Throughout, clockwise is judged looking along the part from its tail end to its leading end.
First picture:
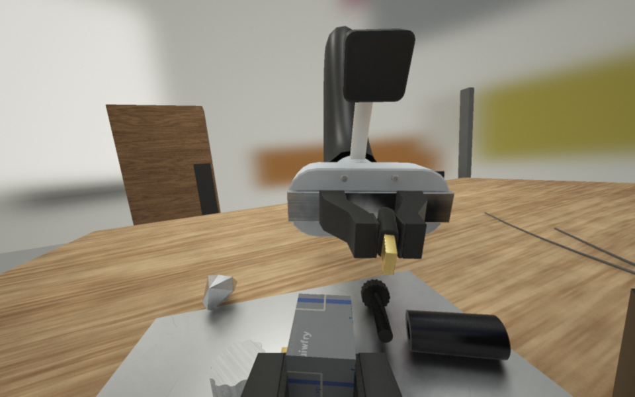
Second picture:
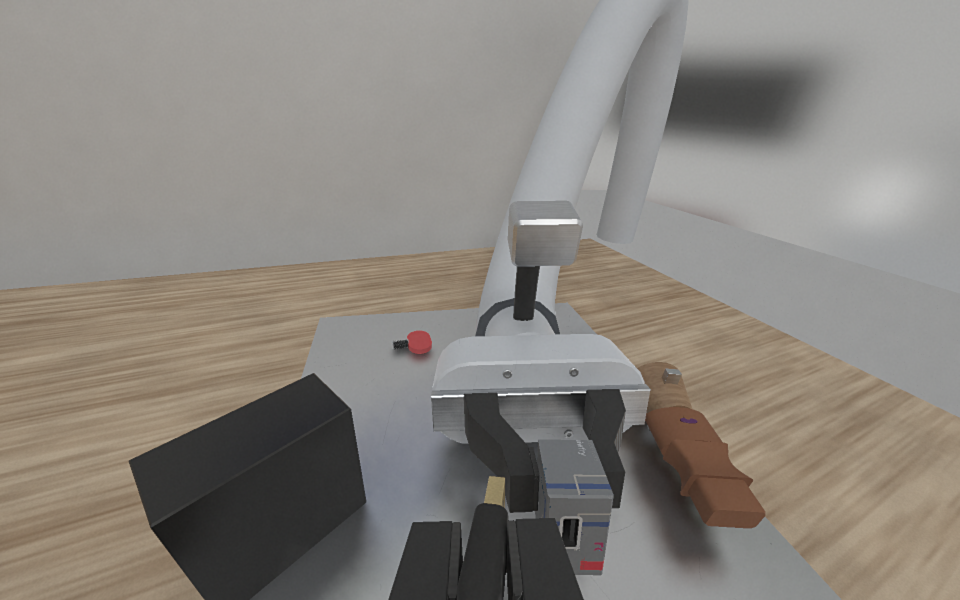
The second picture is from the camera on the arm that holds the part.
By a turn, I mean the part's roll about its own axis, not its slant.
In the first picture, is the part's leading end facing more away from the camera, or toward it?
Toward
